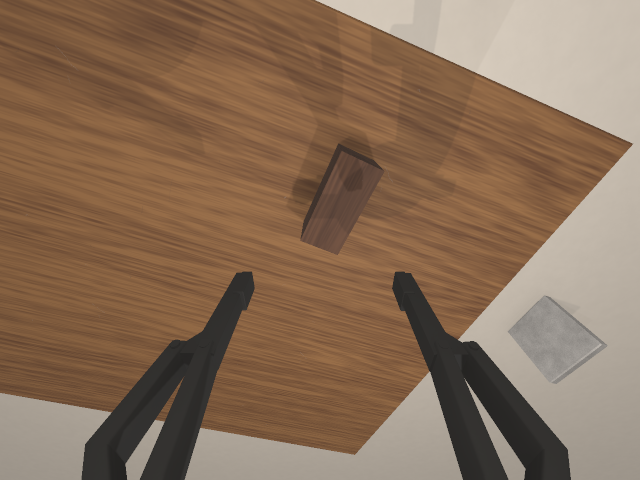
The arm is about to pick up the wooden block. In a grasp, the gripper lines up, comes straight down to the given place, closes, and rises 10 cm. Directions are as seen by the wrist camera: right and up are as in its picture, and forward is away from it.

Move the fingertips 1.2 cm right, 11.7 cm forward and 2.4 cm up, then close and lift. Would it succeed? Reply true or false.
false

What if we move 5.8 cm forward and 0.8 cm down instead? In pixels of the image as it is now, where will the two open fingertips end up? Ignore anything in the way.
(269, 278) and (375, 278)

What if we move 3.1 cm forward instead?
(263, 274) and (382, 274)

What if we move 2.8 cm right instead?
(291, 280) and (431, 280)

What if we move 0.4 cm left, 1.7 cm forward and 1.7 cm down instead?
(254, 297) and (382, 297)
